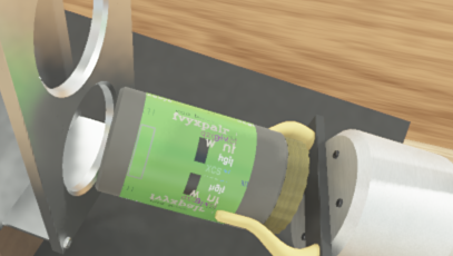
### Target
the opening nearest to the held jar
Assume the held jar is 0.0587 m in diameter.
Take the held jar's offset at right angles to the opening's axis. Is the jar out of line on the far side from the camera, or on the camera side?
On the camera side, 4.0 mm.
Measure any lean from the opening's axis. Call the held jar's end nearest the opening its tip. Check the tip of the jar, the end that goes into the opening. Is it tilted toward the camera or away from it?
Toward the camera
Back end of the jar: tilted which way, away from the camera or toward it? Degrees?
Away from the camera, 21°
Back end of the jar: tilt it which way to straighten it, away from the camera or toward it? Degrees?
Toward the camera, 21°
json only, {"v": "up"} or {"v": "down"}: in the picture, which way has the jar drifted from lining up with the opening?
{"v": "up"}
